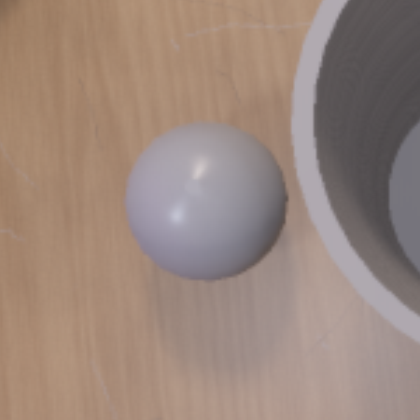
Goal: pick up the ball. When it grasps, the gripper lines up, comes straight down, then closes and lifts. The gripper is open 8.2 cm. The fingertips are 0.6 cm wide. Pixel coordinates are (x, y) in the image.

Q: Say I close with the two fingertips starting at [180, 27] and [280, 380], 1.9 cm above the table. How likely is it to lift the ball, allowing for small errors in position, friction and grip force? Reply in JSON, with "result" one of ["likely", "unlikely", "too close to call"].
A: {"result": "likely"}
